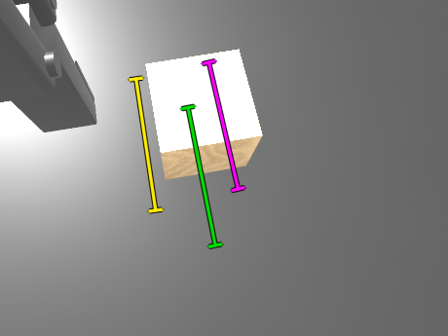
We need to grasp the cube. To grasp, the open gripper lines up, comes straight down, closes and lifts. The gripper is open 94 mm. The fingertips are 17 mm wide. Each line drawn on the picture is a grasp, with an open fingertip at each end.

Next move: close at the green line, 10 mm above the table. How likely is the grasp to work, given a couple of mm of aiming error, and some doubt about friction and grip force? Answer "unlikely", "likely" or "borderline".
unlikely
